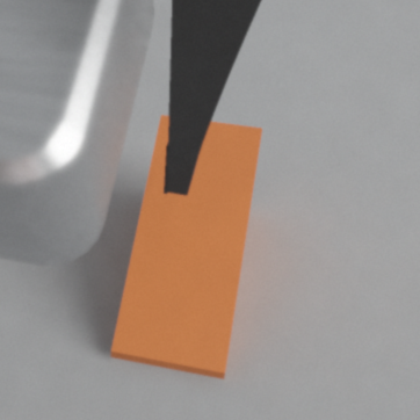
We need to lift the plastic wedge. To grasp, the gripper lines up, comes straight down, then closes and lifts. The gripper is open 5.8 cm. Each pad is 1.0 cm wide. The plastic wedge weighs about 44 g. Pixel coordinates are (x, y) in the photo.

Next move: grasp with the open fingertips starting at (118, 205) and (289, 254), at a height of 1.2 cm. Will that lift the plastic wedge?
Yes
